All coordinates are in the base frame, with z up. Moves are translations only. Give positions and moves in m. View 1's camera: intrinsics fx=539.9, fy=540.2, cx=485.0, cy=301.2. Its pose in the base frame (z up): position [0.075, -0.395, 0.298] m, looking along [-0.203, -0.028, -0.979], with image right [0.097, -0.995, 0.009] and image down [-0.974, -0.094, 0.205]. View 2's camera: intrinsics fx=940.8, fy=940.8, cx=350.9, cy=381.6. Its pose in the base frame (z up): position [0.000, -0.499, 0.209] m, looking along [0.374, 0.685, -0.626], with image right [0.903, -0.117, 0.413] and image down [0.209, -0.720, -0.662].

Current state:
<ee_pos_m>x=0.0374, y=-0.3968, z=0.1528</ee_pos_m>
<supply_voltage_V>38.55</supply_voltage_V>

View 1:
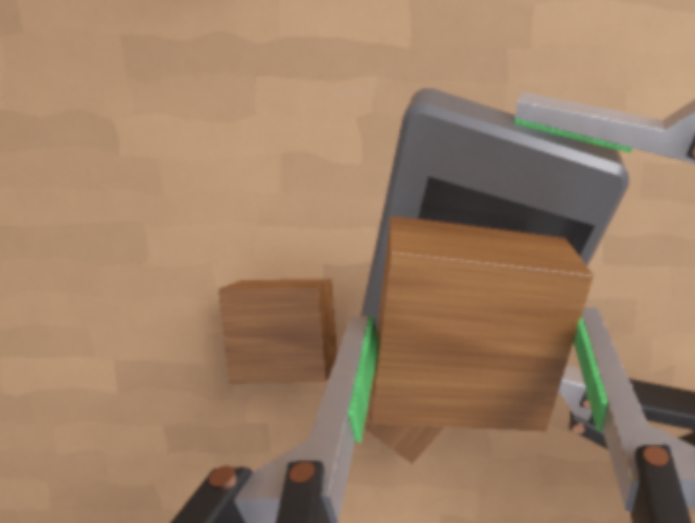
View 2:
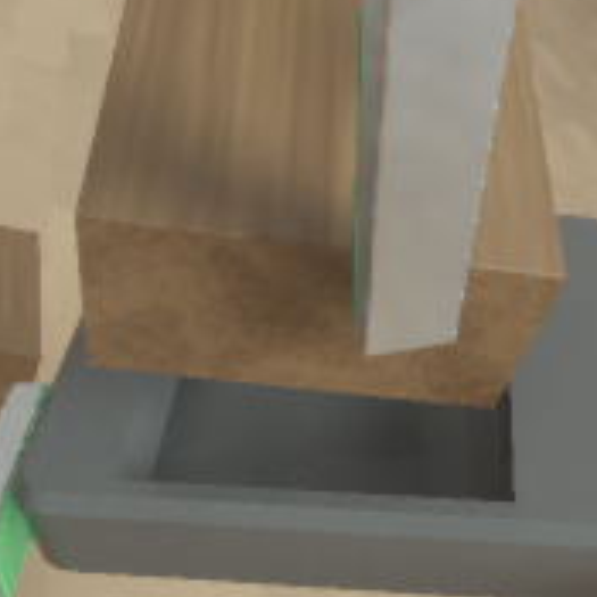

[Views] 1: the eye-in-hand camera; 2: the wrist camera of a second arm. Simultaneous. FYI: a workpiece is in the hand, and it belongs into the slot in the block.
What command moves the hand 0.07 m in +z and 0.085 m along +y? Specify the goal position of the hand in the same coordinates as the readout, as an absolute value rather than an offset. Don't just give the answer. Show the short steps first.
Now at x=0.0374, y=-0.3968, z=0.1528
Move by x=0.0000, y=0.0850, z=0.0700
x: 0.0374 + 0.0000 = 0.0374
y: -0.3968 + 0.0850 = -0.3118
z: 0.1528 + 0.0700 = 0.2228
So: x=0.0374, y=-0.3118, z=0.2228
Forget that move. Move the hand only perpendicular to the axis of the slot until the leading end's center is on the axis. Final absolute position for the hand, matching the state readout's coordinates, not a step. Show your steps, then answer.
Now at x=0.0374, y=-0.3968, z=0.1528
Move by x=0.0024, y=-0.0061, z=0.0012
x: 0.0374 + 0.0024 = 0.0398
y: -0.3968 - 0.0061 = -0.4029
z: 0.1528 + 0.0012 = 0.1540
So: x=0.0398, y=-0.4029, z=0.1540
